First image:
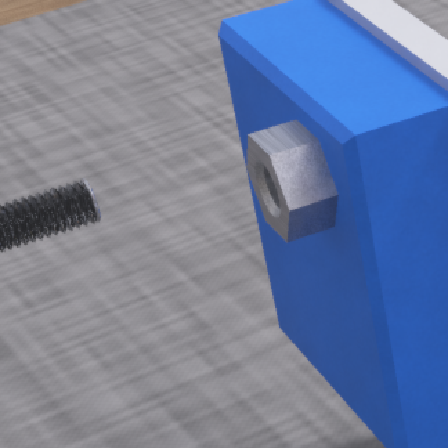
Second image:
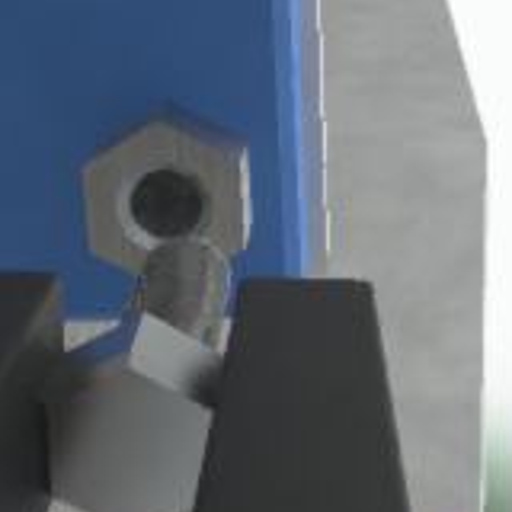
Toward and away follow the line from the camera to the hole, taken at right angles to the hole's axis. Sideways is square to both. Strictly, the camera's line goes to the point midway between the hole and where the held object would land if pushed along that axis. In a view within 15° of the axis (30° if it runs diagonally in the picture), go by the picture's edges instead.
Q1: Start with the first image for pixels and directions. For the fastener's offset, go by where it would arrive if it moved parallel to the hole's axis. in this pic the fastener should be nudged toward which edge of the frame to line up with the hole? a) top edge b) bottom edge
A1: b

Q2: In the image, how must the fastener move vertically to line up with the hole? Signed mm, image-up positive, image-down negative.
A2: -7.1 mm
